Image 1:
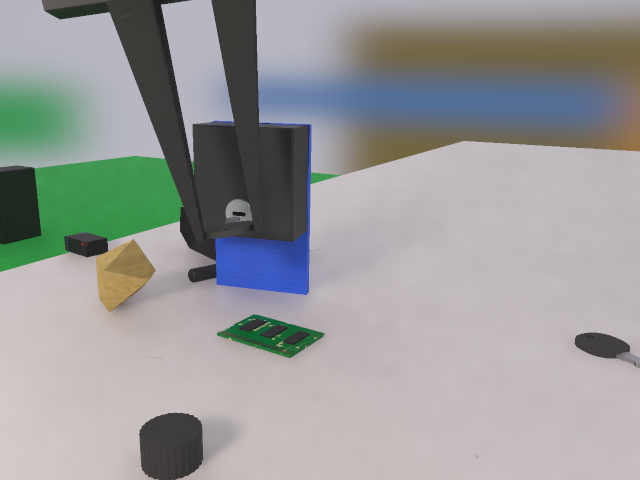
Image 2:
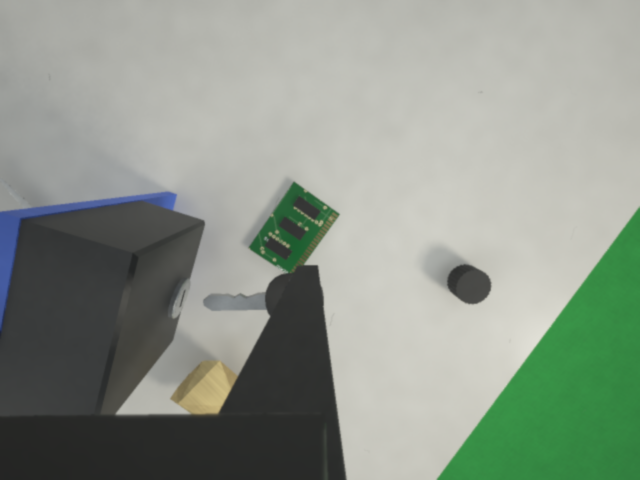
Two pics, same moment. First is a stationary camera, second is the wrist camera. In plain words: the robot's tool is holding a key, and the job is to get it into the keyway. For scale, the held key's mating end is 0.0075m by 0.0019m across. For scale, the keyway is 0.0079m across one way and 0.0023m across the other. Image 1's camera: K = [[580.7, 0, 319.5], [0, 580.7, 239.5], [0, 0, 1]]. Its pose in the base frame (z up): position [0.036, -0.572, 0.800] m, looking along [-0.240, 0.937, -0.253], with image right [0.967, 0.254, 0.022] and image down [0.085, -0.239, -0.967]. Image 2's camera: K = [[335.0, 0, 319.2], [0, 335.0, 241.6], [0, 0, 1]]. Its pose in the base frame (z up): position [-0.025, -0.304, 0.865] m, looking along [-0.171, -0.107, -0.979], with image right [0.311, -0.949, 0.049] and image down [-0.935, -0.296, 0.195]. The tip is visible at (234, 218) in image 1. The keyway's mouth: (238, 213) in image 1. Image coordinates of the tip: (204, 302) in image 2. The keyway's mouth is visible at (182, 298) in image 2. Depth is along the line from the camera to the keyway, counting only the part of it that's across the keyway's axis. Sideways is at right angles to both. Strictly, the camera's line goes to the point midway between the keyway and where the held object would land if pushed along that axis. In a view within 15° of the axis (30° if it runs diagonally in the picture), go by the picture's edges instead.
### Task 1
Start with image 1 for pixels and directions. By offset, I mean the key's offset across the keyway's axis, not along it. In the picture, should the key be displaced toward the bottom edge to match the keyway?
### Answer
No

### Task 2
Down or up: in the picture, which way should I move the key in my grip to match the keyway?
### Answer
up

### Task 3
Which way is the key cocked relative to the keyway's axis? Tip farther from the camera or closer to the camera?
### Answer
Farther

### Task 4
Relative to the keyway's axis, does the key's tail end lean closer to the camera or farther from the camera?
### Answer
Closer

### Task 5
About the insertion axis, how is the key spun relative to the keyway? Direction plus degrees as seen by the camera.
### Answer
CCW 11°

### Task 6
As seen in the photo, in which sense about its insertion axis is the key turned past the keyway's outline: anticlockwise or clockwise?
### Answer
anticlockwise
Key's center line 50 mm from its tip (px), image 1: (228, 233)
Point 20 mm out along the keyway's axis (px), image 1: (224, 221)
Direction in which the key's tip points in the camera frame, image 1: [-0.09, -0.18, 0.98]
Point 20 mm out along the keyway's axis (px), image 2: (229, 312)
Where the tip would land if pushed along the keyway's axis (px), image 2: (183, 296)
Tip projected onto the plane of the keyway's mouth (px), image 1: (240, 215)
